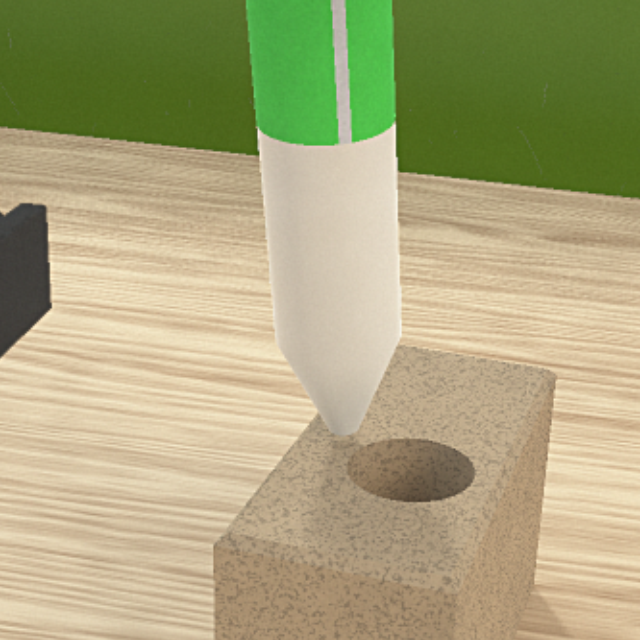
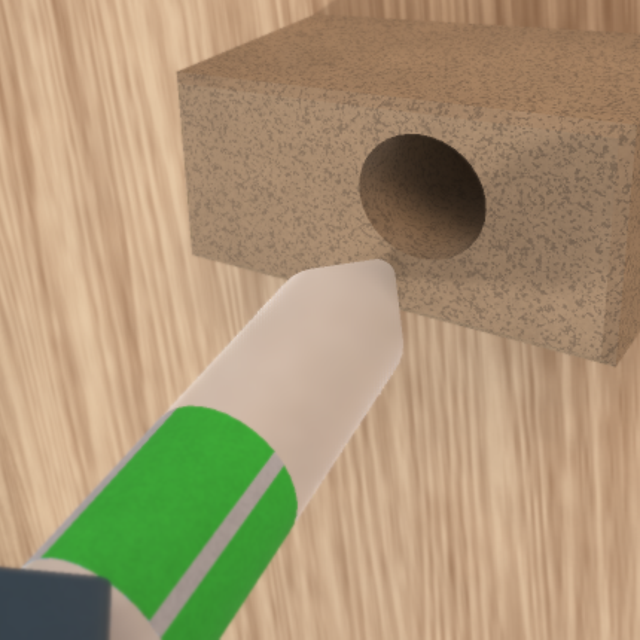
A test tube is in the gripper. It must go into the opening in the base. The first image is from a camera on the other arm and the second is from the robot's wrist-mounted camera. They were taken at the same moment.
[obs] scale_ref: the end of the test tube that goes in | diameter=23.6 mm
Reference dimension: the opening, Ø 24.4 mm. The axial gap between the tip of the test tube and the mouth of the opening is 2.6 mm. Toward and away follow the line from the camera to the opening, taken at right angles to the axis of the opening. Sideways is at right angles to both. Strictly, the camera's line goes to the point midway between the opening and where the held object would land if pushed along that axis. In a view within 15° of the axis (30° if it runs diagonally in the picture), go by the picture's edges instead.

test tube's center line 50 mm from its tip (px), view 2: (263,422)
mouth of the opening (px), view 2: (419,197)

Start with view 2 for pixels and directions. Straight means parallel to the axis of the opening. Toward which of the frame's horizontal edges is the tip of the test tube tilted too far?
Toward the top edge

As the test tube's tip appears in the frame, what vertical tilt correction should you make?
Tip tilted down

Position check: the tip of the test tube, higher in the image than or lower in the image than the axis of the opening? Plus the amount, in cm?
lower, 0.61 cm

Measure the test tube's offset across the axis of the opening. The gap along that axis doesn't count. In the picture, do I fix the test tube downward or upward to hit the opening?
Fix it upward in the picture.
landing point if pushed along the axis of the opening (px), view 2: (386,267)

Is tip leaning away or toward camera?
away

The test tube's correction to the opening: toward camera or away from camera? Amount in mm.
Toward camera, 16.0 mm.

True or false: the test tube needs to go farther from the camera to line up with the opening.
False
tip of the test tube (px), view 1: (343,427)
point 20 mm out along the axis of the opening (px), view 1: (416,374)
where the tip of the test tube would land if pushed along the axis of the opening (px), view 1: (343,438)
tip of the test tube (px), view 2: (380,273)
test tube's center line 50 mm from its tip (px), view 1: (330,192)
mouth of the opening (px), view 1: (411,468)
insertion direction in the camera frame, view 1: [-0.07, 0.90, 0.42]
